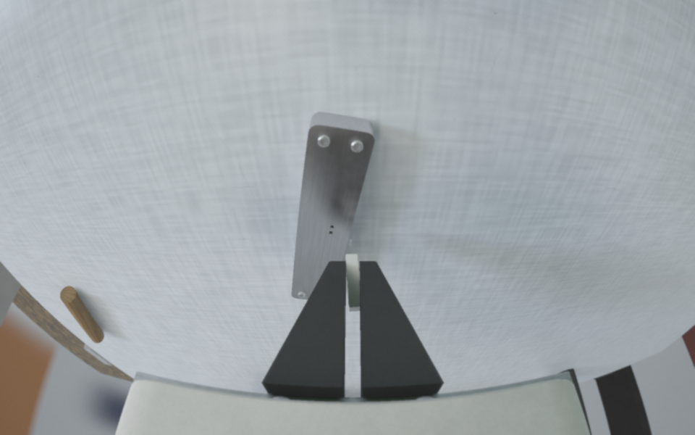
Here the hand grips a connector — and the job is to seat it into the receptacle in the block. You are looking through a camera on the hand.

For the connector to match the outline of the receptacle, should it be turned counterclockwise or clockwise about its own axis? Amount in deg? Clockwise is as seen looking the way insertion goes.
Hard to tell from this view: probably between 20.0° clockwise and 11.0° counterclockwise. A closer look or another angle would help.
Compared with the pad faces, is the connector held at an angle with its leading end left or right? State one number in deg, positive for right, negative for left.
-3.5
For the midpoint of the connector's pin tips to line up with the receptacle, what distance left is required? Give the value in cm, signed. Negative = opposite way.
0.8
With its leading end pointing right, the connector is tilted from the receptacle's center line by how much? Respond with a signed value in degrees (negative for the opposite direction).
-3.2
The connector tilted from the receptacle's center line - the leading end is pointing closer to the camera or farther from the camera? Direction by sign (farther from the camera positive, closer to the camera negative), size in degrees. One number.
-17.1
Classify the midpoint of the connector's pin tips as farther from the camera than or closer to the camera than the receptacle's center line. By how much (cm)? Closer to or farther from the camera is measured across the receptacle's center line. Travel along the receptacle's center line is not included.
farther, 0.3 cm
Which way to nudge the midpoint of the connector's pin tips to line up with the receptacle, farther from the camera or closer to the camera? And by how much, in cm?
closer, 0.3 cm
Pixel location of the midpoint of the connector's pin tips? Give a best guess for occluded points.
(350, 241)
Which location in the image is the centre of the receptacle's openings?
(331, 229)
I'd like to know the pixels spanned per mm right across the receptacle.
2.4
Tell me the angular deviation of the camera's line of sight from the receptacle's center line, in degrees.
45.7°
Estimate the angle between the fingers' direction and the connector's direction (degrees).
23.6°
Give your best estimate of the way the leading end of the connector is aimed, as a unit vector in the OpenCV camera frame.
[-0.06, -0.88, 0.48]
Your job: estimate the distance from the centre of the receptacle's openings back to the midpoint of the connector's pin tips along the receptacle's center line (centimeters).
0.4 cm
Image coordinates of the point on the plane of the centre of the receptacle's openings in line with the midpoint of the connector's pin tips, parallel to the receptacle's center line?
(350, 234)
